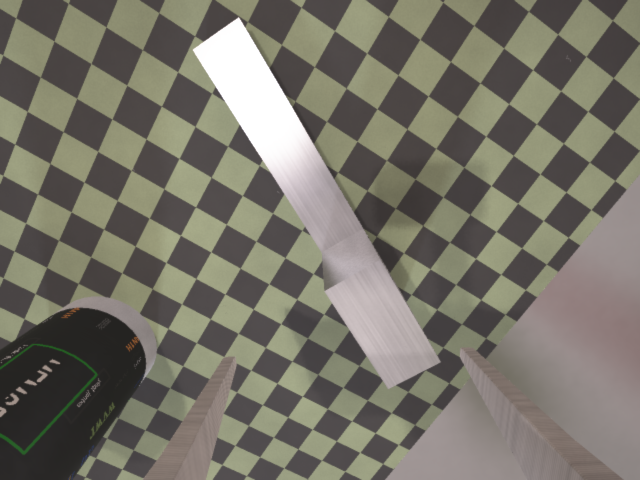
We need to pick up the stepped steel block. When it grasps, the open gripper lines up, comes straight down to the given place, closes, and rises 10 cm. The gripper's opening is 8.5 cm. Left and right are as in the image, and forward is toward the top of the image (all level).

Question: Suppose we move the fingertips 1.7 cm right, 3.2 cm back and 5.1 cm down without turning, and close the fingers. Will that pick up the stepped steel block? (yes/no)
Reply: no
